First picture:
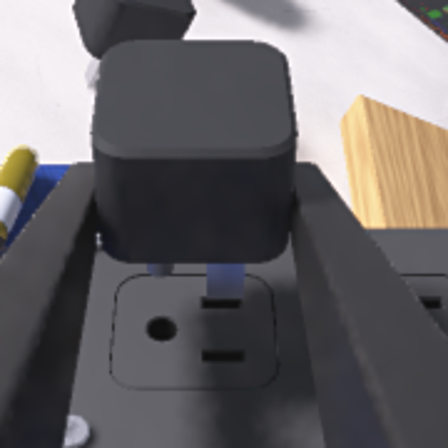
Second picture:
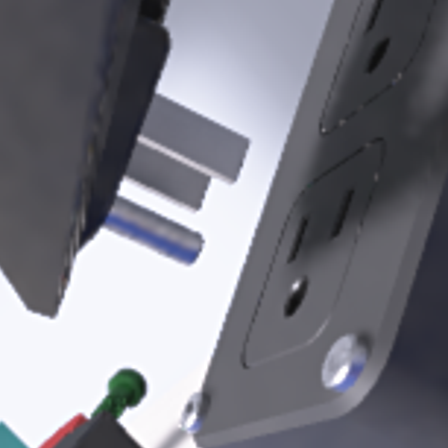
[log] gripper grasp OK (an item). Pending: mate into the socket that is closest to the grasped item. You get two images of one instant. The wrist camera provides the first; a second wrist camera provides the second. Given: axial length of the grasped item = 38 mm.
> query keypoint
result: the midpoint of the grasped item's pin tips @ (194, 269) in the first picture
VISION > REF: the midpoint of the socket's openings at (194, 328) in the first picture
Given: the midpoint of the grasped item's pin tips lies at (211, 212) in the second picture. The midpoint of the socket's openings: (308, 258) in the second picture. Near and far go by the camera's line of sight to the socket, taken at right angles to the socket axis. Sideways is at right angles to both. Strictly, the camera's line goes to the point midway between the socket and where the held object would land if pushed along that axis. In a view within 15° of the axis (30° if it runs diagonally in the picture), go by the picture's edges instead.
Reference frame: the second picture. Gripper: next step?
It's lined up and straight, so guide it straight in.
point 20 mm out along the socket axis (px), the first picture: (194, 251)
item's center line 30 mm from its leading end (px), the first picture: (194, 132)
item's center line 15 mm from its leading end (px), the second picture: (111, 165)
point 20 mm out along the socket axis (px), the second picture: (180, 197)
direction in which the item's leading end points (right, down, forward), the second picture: [0.90, 0.36, 0.24]
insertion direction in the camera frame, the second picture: [0.90, 0.36, 0.24]
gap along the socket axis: 15 mm
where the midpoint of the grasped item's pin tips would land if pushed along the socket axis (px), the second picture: (307, 259)
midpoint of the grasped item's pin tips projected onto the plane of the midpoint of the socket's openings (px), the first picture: (194, 327)

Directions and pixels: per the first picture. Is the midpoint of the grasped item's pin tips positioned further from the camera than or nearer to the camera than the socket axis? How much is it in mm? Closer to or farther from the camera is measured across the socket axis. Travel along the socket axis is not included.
0 mm
